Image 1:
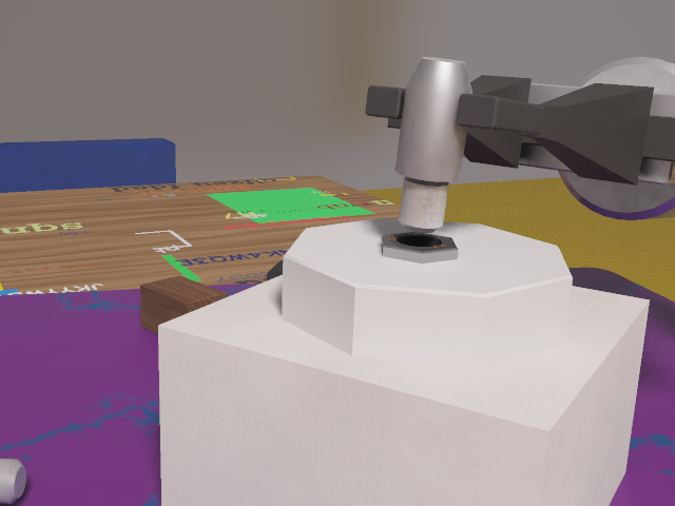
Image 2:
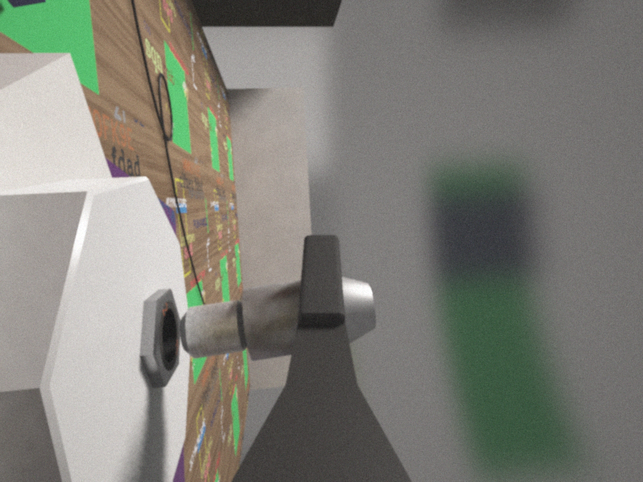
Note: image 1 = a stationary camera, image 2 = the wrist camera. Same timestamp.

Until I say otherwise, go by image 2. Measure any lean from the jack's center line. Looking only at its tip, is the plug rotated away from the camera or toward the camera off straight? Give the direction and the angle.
Away from the camera, 3.3°
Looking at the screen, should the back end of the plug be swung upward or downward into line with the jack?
downward
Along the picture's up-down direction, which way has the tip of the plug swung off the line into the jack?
Downward
